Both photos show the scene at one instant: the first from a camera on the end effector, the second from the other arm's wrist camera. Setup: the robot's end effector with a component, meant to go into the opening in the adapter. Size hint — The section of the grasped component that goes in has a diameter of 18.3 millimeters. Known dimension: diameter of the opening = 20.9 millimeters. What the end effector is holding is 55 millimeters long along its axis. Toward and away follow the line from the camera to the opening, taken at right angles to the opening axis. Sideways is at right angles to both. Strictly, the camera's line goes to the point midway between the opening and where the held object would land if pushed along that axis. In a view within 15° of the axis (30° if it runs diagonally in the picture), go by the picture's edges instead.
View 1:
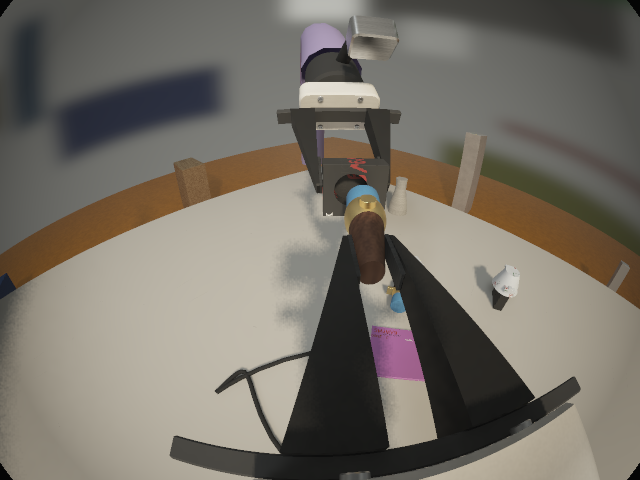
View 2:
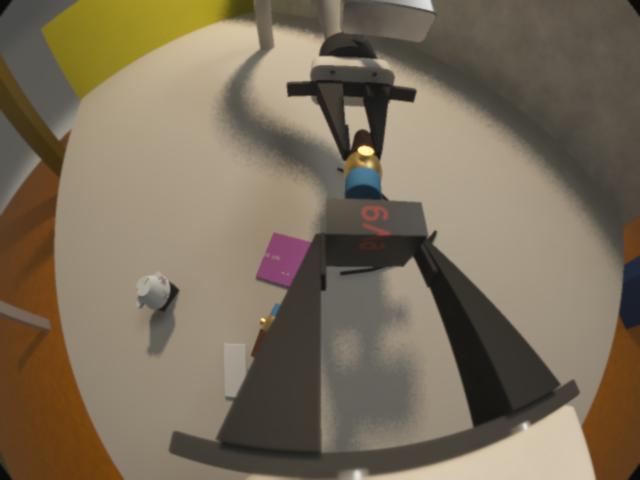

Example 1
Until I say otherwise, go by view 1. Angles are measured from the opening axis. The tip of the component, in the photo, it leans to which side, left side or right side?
right

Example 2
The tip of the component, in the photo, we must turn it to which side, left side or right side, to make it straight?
left

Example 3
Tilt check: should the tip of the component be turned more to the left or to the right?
left

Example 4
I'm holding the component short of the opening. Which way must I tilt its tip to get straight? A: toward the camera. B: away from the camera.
B

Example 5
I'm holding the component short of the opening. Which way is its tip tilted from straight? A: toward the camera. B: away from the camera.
A

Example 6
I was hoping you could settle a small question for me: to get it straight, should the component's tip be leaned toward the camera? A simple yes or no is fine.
No

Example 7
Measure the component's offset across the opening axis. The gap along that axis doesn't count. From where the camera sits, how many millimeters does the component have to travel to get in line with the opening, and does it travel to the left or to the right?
4.4 mm, to the left

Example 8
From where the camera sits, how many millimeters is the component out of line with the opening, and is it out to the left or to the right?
4.4 mm, to the right

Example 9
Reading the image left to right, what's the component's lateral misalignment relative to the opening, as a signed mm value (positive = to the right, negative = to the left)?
+4.4 mm
